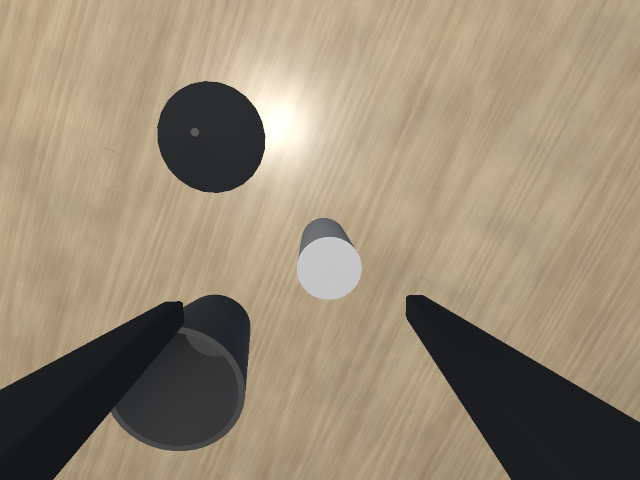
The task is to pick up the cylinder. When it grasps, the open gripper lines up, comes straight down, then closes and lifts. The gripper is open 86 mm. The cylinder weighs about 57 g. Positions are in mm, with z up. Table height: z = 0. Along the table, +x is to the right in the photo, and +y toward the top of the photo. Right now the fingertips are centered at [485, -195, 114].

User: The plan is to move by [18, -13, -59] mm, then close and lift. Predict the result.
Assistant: It slips out as the fingers close.

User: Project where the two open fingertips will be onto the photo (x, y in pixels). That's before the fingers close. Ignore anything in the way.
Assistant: [257, 292] and [406, 288]
